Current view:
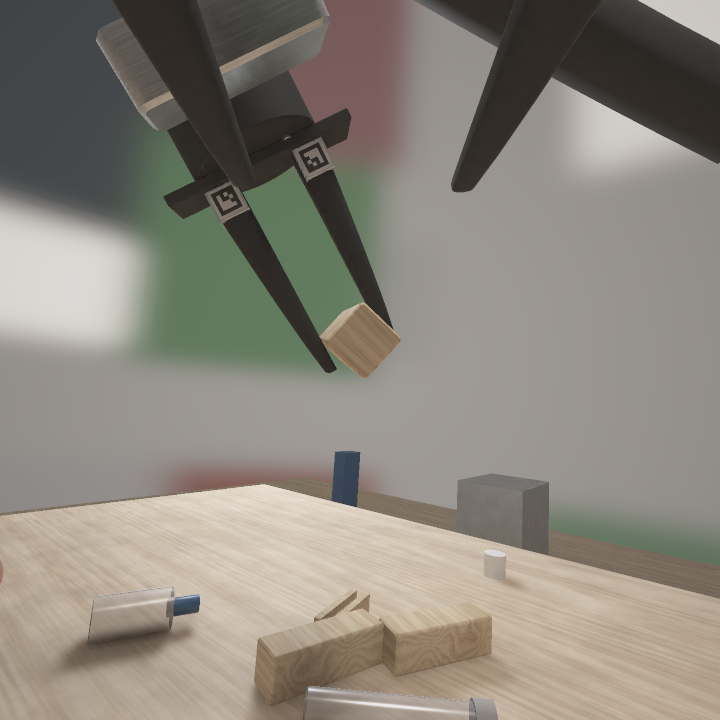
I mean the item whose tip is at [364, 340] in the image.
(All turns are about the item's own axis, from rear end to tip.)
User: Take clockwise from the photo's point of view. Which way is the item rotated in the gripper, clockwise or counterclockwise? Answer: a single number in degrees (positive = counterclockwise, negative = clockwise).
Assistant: 19
